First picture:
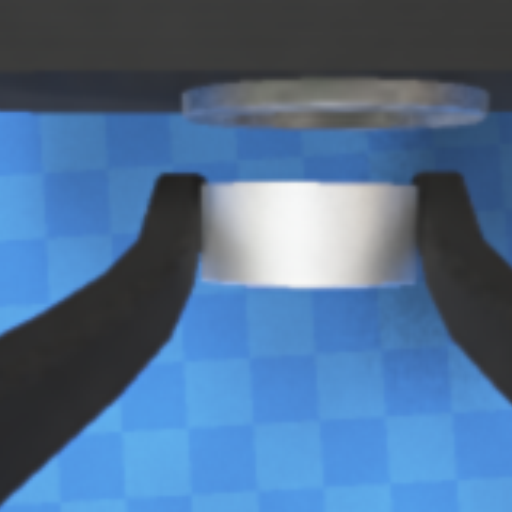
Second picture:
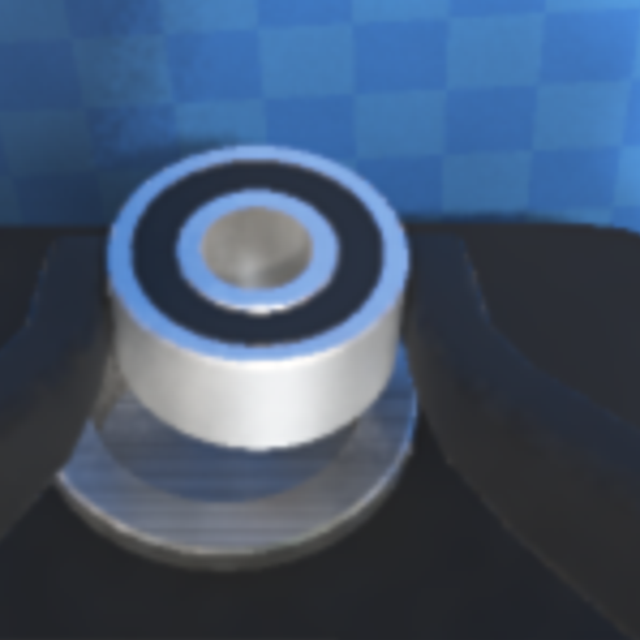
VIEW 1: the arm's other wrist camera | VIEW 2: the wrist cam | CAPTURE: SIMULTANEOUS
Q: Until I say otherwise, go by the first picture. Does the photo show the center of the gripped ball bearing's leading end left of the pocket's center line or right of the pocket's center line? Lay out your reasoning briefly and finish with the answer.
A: Leading end at [309, 186], pocket at [334, 120]
Gap along the axis ≈ 7.2 mm
Pushed straight in, it lands at [309, 120]
Its miss has a component of 24.2 px left
Scale that way ≈ 9.05 px/mm
Offset = 24.2 / 9.05 = 2.7 mm
Answer: Left
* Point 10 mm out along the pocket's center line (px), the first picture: [334, 211]
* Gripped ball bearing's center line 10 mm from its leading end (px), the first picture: [309, 276]
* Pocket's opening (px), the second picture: [224, 385]
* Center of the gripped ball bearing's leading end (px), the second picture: [255, 331]
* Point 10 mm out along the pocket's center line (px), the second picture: [223, 311]
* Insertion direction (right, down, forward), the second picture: [0.02, 0.69, 0.72]
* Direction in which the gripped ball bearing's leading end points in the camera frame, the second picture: [0.01, 0.69, 0.73]
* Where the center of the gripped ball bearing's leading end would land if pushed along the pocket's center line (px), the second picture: [255, 383]
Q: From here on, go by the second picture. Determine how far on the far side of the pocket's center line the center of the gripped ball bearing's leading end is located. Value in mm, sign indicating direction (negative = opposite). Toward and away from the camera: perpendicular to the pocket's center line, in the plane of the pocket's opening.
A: 0.2
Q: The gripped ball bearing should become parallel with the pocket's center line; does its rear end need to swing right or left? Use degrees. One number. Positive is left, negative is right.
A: 0
